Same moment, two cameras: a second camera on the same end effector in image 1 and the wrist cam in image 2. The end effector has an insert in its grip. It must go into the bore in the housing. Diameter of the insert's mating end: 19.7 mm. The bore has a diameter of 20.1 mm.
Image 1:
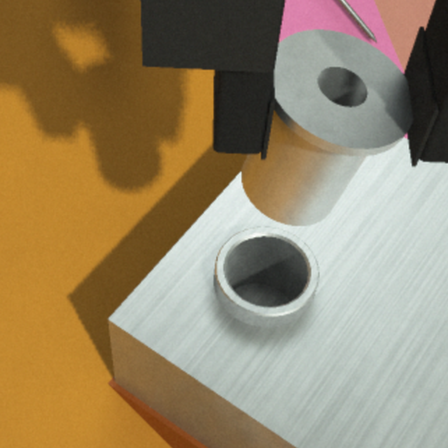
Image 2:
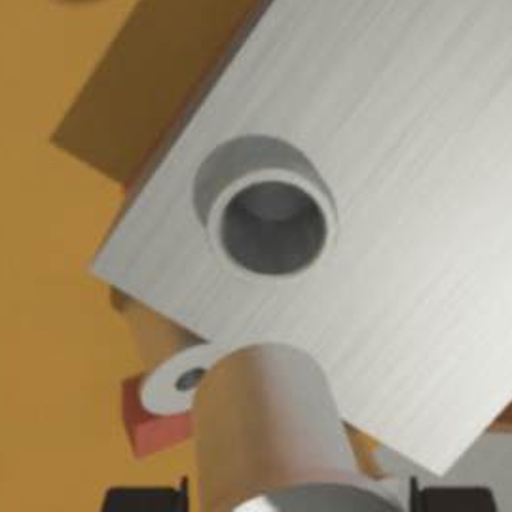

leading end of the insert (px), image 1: (289, 184)
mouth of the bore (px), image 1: (267, 269)
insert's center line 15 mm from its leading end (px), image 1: (315, 136)
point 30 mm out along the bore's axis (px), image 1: (282, 195)
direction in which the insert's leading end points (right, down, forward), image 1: [-0.26, 0.51, 0.82]
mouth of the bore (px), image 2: (272, 231)
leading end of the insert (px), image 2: (261, 402)
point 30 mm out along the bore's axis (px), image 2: (265, 325)
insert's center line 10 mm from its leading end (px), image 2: (272, 456)
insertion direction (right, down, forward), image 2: [0.00, -0.27, 0.96]
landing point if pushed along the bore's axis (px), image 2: (271, 255)
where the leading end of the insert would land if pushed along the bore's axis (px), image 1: (267, 287)
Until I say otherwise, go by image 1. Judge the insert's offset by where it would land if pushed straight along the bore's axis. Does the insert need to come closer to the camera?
No.
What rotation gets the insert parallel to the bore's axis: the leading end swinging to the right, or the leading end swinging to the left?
right
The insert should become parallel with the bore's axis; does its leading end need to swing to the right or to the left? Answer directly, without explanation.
right
